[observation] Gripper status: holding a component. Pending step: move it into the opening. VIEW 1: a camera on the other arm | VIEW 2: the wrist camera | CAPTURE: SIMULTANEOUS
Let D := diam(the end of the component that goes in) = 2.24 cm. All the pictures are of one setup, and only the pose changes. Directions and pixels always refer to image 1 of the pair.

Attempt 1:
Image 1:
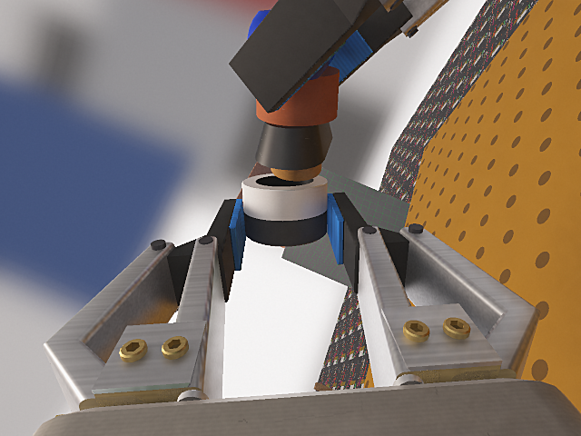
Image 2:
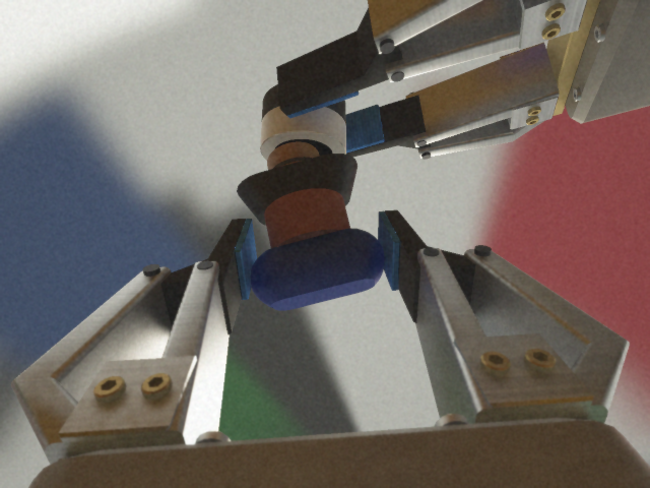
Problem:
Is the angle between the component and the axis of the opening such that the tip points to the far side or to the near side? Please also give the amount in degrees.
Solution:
Far side, 14.6°
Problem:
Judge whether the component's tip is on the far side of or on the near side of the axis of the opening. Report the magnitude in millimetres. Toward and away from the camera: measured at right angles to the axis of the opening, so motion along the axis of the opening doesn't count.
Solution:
Far side, 2.7 mm
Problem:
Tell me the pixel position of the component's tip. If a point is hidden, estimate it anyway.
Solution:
[296, 170]
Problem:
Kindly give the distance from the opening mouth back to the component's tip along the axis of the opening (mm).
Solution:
3.8 mm

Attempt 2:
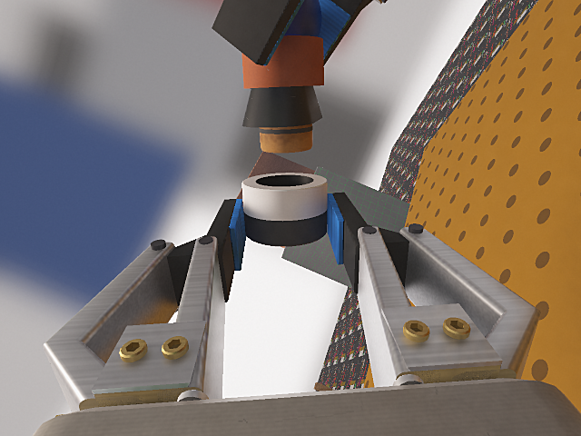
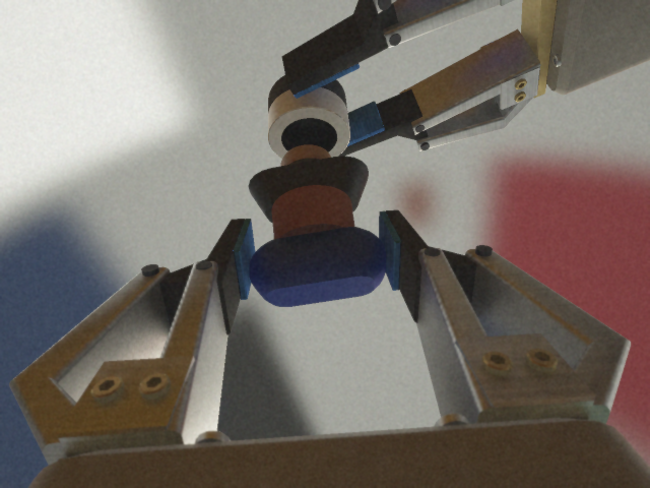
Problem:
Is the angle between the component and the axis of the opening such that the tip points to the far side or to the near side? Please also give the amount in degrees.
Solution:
Far side, 2.6°
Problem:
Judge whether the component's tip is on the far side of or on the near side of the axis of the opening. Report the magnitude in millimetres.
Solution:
Far side, 1.5 mm
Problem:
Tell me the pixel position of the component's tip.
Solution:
[286, 148]
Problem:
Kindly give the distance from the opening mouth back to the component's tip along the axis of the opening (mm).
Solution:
13.5 mm

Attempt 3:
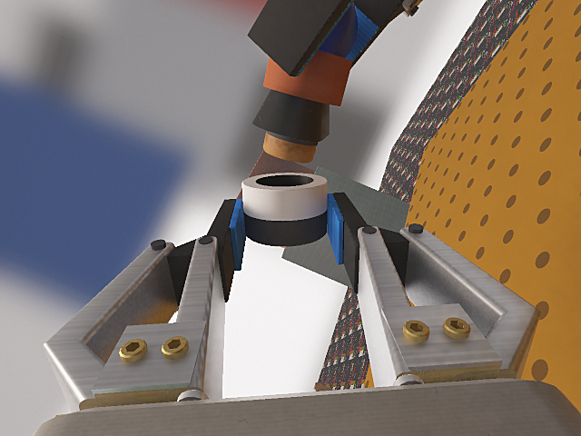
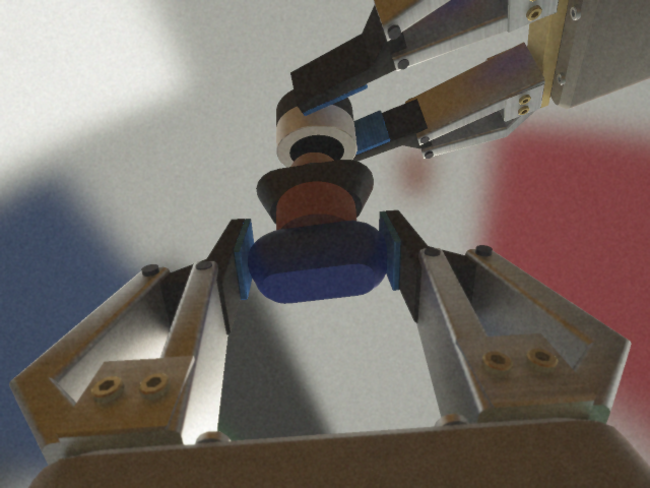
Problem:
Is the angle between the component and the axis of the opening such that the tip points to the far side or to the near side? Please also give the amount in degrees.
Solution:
Far side, 5.0°
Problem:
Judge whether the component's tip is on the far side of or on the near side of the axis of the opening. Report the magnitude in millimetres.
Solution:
Far side, 1.3 mm
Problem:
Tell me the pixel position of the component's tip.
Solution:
[287, 154]
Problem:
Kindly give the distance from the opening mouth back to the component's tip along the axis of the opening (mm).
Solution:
10.9 mm

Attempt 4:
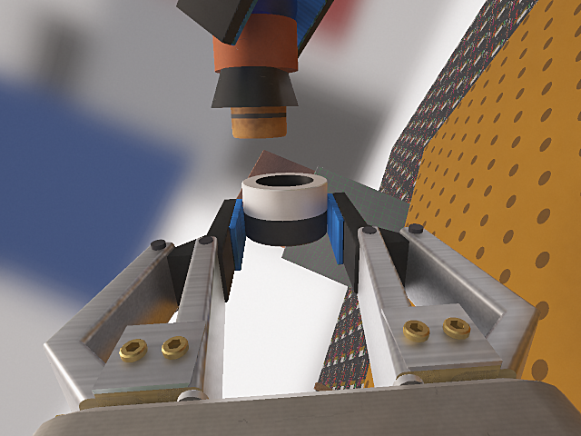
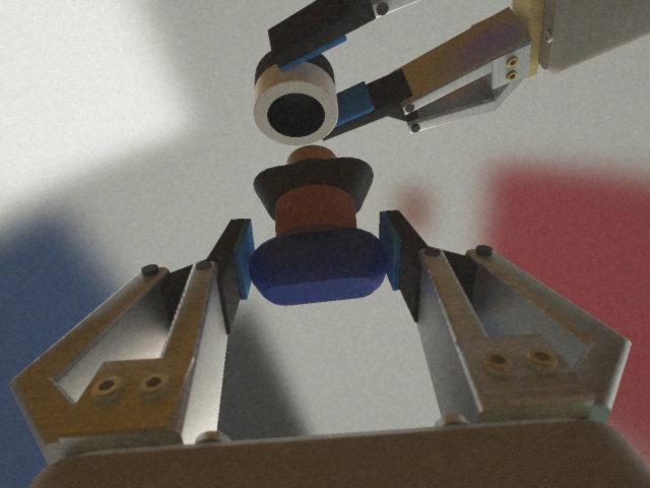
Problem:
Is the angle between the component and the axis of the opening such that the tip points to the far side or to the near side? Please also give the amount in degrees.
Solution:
0.0°
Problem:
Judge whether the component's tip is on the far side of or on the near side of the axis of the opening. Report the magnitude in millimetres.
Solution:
Near side, 2.2 mm
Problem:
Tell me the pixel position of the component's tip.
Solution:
[260, 136]
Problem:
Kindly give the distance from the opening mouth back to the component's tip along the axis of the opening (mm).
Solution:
19.3 mm
